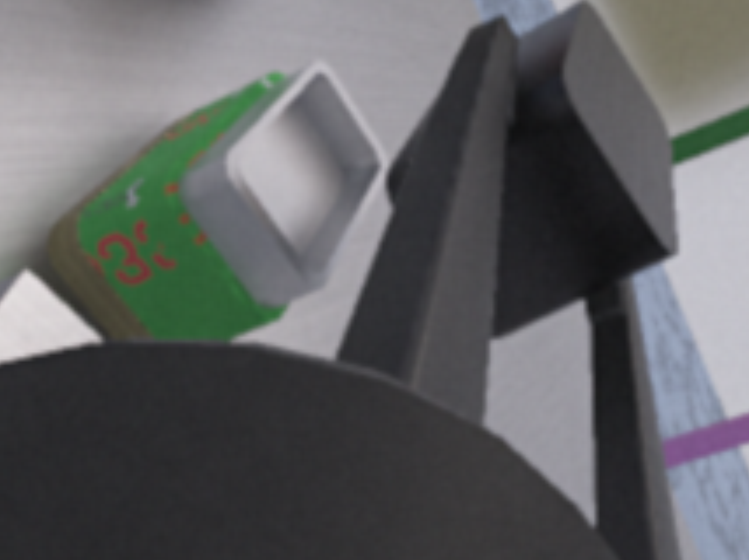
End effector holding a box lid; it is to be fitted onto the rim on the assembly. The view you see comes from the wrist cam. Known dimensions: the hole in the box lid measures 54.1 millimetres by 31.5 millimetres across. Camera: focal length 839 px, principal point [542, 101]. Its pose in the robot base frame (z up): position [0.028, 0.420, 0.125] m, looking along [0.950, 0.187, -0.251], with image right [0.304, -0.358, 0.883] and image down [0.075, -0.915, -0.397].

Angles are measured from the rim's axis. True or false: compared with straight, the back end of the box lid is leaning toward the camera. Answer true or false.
true
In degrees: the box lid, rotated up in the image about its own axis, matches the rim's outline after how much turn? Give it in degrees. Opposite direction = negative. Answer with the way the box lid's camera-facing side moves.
-3
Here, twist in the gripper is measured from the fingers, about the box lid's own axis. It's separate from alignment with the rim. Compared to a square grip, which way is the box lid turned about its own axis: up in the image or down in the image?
up
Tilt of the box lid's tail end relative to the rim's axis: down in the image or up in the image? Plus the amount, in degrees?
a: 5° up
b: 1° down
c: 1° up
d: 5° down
a
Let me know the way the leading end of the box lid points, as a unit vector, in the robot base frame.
[0.04, -0.08, -1.00]
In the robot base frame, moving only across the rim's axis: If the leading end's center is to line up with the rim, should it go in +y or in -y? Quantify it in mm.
+y, 17.4 mm
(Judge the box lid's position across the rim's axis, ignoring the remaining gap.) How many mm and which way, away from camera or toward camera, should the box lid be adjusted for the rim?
2.4 mm away from the camera.
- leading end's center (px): [472, 193]
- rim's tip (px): [320, 163]
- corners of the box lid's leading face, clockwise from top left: [452, 69], [539, 196], [498, 357], [373, 188]
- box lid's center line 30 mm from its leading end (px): [609, 119]
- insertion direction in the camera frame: [-0.88, 0.40, 0.25]
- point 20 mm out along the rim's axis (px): [404, 124]
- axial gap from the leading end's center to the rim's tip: 28.0 mm
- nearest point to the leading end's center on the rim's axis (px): [439, 107]
